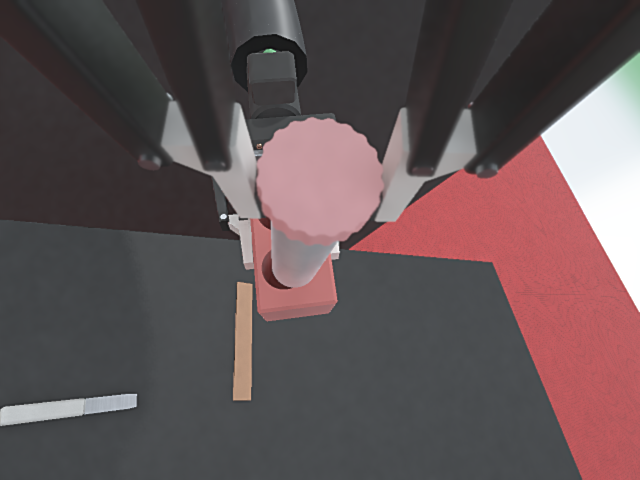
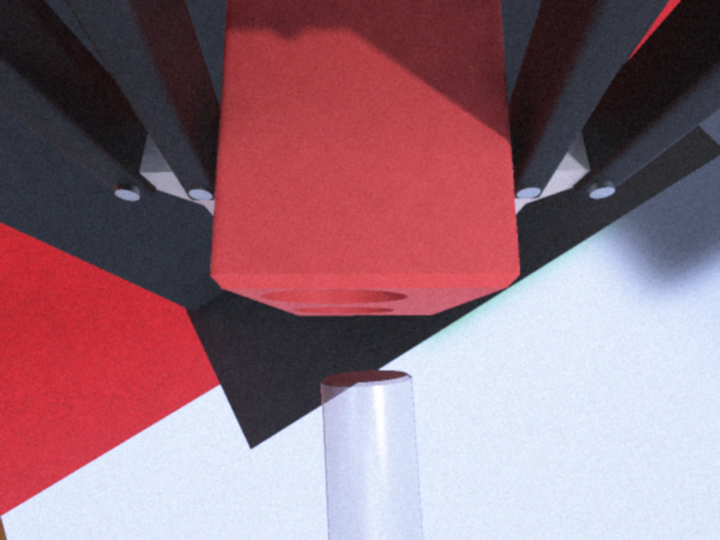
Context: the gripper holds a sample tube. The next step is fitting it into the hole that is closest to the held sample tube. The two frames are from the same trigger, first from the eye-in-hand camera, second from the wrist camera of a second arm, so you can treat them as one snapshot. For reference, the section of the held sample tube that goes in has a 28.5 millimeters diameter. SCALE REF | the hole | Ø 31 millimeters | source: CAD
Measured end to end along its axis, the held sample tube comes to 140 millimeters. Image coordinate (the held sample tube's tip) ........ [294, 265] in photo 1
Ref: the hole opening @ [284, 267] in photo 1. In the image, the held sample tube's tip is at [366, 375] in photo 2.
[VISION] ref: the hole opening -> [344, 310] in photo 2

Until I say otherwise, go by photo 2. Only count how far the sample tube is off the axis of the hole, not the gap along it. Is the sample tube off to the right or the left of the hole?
It's off to the right.

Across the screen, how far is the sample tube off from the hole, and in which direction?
6.8 mm to the right

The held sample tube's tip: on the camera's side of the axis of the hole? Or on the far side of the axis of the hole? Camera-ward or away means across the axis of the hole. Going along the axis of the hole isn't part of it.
Far side

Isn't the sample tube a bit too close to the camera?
No

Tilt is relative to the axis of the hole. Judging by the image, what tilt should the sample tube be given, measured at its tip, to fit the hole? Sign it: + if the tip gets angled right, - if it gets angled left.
3°

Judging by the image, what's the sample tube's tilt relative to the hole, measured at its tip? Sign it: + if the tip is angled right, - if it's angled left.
-3°

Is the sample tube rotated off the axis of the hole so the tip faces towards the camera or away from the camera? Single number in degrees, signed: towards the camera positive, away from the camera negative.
3

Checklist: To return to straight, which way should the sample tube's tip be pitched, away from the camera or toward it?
The tip should be pitched 3° away from the camera.
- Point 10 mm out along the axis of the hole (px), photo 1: [283, 263]
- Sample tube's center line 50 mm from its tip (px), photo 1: [299, 247]
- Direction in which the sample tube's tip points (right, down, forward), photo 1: [-0.13, 0.26, 0.96]
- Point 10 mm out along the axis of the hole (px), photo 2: [344, 343]
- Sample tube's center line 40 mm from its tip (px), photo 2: [374, 512]
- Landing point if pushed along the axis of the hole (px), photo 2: [366, 311]
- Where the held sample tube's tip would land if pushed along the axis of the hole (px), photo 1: [294, 271]

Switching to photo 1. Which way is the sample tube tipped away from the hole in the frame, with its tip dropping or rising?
rising

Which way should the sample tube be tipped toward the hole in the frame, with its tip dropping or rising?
dropping
